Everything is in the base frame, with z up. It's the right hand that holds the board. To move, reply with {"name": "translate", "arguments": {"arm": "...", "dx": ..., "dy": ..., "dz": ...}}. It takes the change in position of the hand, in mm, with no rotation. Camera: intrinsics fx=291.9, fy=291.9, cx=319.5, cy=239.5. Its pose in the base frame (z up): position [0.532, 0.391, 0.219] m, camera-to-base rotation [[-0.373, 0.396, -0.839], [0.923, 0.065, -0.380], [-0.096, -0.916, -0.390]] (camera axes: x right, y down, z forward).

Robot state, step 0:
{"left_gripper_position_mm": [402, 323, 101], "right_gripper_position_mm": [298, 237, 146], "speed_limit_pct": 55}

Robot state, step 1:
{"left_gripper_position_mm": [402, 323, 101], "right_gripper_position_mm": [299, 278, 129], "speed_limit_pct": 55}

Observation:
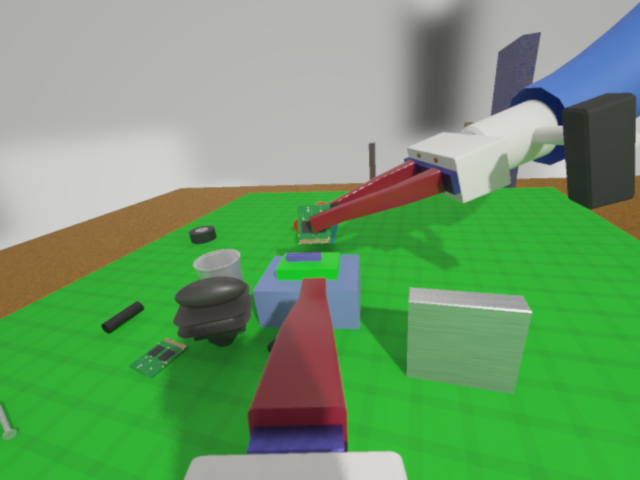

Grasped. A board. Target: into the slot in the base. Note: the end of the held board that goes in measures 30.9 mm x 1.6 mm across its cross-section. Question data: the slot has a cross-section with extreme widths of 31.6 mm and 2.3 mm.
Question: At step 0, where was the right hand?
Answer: [298, 237, 146]
